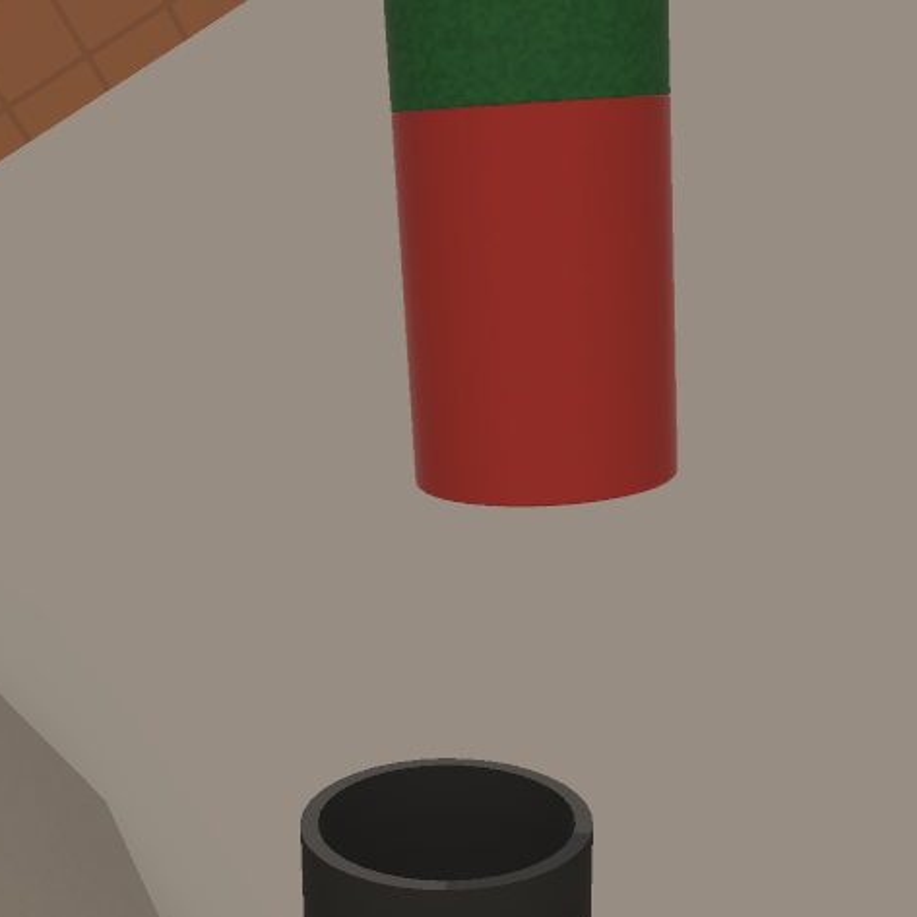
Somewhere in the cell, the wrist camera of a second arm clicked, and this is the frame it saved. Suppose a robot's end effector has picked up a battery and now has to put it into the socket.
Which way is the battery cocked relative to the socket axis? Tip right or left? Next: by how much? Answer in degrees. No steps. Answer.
right, 3°
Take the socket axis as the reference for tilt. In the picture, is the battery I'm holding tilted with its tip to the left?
No
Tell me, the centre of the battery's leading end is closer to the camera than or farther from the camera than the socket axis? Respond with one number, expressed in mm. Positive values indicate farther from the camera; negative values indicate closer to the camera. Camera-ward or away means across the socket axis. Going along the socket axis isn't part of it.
3.4
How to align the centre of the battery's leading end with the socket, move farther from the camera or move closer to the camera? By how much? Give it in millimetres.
closer, 3.4 mm
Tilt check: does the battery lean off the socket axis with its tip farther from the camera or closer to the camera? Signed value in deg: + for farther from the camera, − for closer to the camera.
-2
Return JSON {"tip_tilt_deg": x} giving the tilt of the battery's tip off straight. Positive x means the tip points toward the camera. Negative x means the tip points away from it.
{"tip_tilt_deg": 2}
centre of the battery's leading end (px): (546, 479)
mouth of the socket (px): (446, 818)
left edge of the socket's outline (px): (318, 817)
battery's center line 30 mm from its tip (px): (526, 27)
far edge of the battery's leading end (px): (542, 453)
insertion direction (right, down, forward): [0.01, 0.95, 0.31]
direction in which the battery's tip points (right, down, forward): [0.06, 0.96, 0.28]
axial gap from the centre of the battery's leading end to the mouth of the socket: 24.6 mm
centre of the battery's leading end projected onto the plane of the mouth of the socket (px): (541, 798)
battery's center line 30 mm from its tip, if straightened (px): (552, 25)
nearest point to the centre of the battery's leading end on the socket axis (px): (444, 491)
